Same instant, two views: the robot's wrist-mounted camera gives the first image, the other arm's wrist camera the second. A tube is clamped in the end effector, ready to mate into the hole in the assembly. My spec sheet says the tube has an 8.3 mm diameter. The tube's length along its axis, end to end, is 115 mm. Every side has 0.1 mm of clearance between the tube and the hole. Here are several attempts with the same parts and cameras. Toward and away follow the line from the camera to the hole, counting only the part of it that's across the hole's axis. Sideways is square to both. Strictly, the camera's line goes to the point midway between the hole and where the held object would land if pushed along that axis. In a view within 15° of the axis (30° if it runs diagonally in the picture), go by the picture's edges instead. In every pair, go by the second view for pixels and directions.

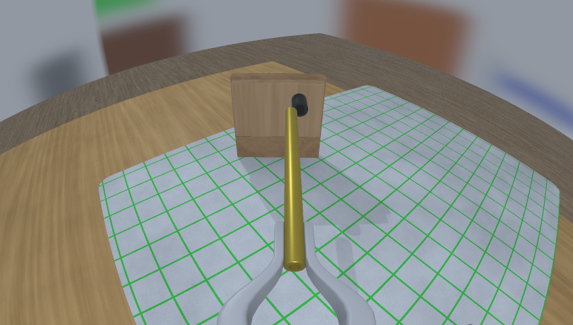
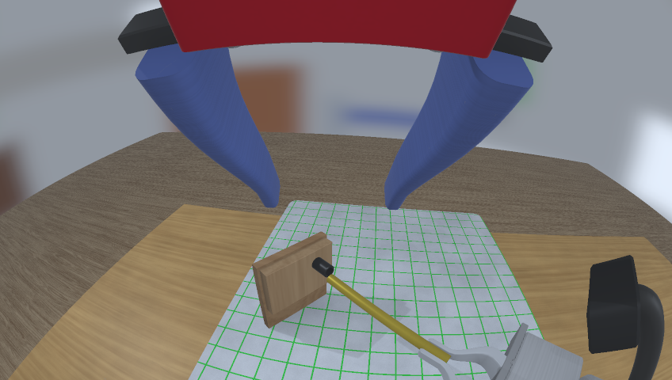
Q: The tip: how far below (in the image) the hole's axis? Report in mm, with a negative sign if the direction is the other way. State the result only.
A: 4.2
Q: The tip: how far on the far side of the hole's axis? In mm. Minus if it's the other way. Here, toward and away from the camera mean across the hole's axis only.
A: -5.5
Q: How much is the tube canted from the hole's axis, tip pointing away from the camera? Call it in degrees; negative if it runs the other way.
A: -2
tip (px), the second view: [330, 278]
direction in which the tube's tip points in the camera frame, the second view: [-0.69, -0.35, 0.63]

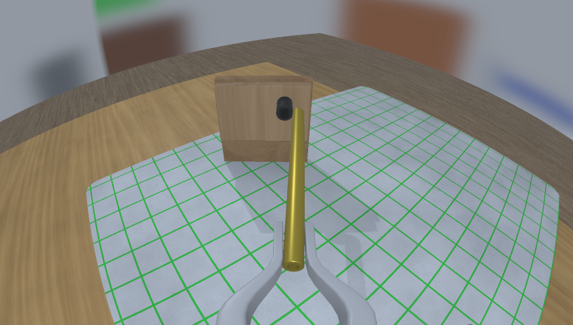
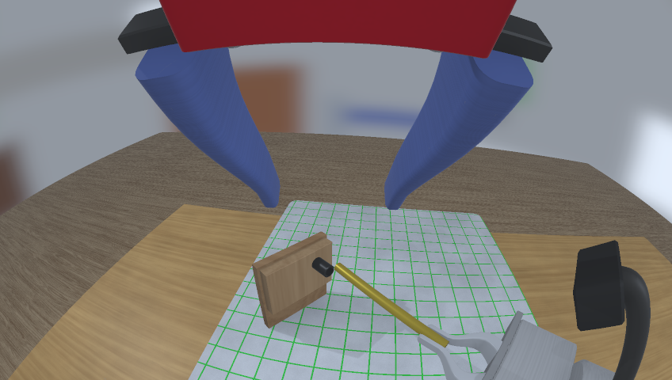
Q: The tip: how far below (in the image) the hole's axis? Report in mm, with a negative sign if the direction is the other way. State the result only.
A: -7.9
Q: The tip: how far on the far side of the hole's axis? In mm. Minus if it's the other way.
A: 5.4
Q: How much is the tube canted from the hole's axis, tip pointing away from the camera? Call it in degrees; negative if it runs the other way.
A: 0
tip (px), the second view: [337, 266]
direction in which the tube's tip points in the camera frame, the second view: [-0.65, -0.36, 0.66]

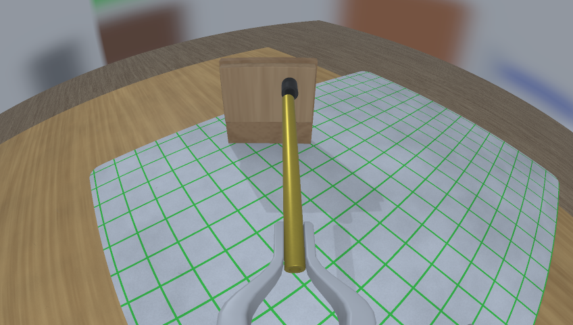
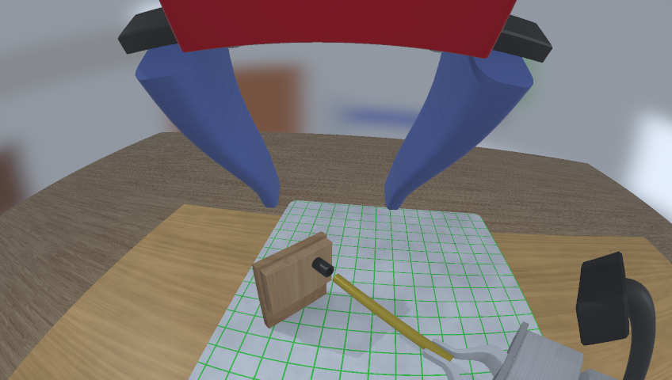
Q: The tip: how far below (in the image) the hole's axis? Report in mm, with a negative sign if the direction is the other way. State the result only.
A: 0.9
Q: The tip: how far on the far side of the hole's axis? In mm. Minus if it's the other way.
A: -1.0
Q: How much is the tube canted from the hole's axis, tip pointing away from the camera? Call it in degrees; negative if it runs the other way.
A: -5
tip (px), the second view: [336, 277]
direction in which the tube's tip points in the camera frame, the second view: [-0.70, -0.40, 0.59]

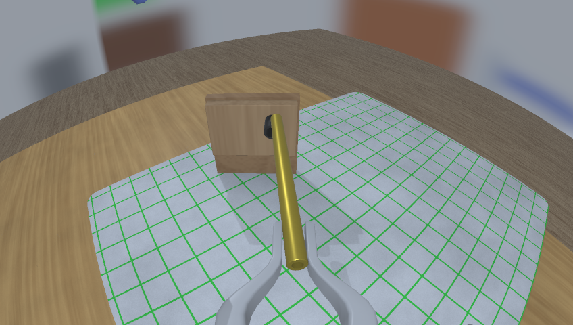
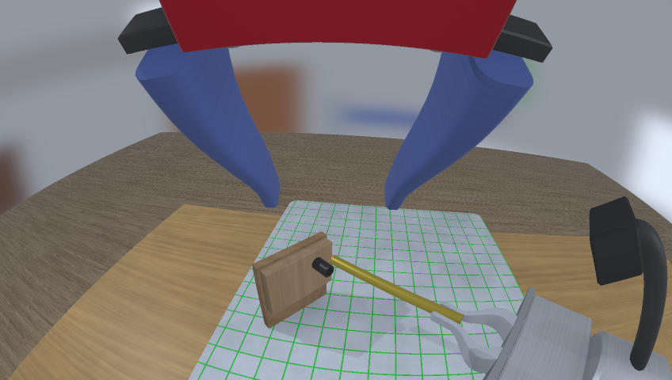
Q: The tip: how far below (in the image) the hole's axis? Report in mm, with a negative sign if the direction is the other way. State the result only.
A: -10.4
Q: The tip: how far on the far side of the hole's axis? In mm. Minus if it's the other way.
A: -7.0
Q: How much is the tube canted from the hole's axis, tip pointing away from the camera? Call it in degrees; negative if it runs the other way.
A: -2
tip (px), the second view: [333, 259]
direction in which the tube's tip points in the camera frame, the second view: [-0.76, -0.26, 0.60]

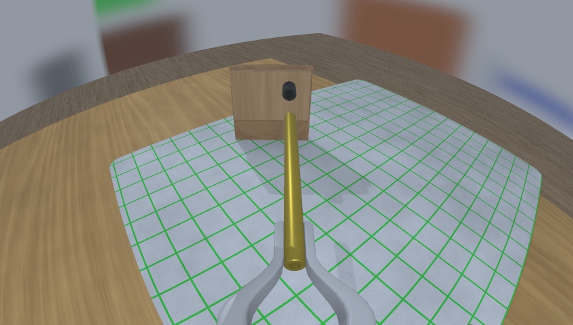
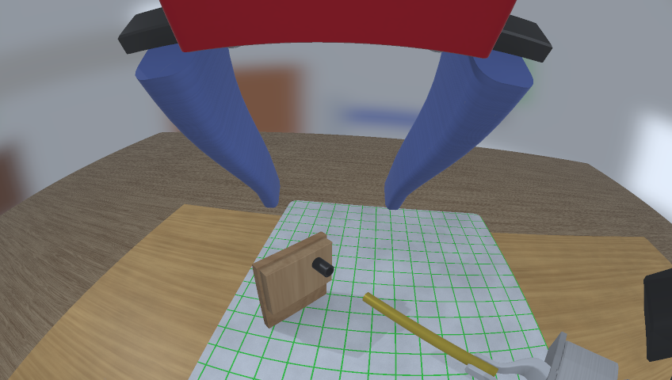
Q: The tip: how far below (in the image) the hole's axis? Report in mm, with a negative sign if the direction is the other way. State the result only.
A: 0.0
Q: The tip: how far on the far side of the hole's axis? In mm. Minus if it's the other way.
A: 0.0
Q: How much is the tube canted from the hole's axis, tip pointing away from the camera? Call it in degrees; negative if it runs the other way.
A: 0
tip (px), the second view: [365, 296]
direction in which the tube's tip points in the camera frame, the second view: [-0.70, -0.31, 0.65]
